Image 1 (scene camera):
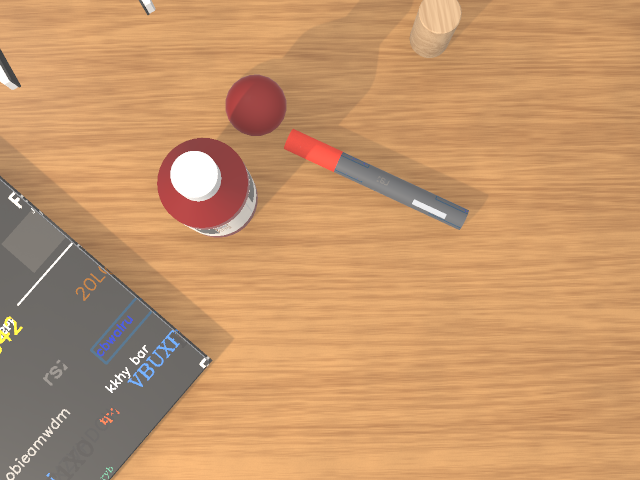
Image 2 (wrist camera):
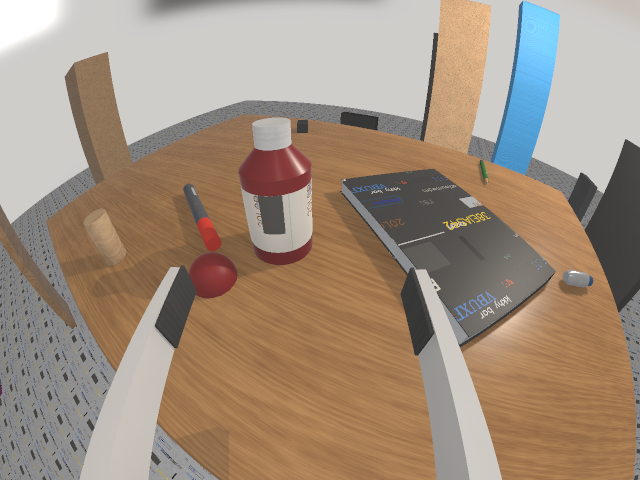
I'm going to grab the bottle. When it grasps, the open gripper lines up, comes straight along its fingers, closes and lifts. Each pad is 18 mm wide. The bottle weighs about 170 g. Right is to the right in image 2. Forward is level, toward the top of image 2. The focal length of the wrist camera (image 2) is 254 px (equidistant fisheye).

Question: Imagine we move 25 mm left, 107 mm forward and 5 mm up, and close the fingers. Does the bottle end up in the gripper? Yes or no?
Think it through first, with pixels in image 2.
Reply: Open fingertips: (213, 166) and (335, 163)
Their height above the table: 86 mm
Way in: clear.
The fingers overlap it by 21 mm from their tips.
Width at the pads: 54 mm
Once gripped, the pads press on it about 15° from head-on.
Weight: about 170 g
Center of mass: (277, 200)
The pads can hold that.
Answer: Yes

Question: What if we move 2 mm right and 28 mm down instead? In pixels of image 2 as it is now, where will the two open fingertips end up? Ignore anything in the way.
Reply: (213, 313) and (395, 315)

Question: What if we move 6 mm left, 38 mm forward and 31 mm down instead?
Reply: (219, 264) and (369, 266)

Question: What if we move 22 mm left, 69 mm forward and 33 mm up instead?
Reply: (188, 152) and (346, 145)

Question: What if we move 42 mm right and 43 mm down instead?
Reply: (291, 332) and (451, 324)
